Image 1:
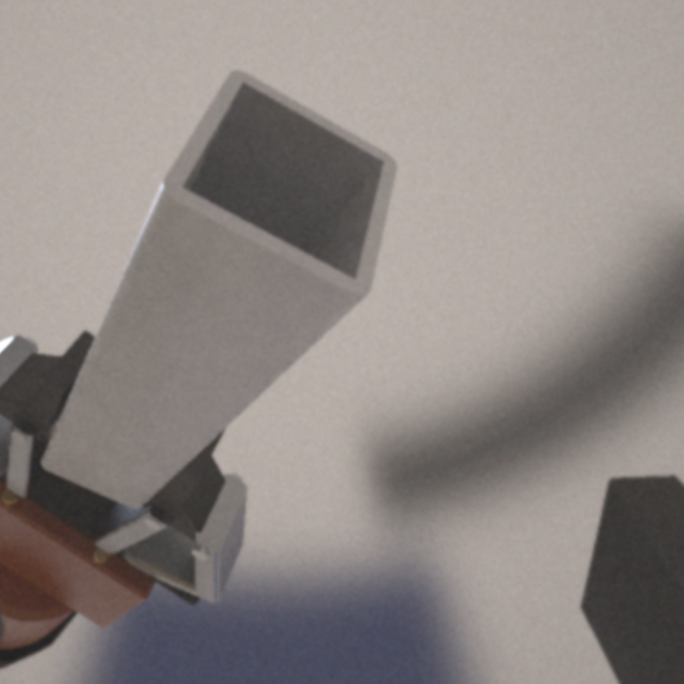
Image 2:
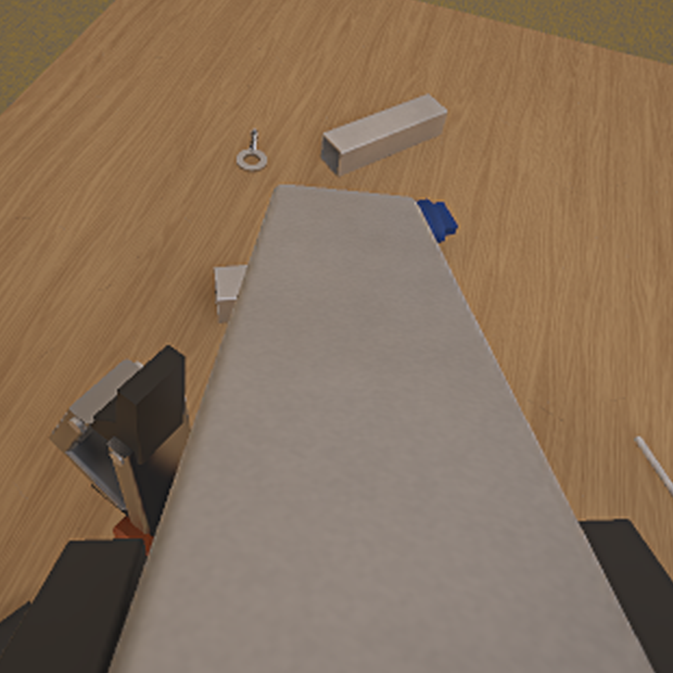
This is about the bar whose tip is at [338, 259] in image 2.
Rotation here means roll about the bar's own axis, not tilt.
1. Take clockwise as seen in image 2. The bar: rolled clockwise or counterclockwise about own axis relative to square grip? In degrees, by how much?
clockwise, 8°
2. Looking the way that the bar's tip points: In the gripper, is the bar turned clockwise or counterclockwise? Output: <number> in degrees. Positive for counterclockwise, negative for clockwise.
-8
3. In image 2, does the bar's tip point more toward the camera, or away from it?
away
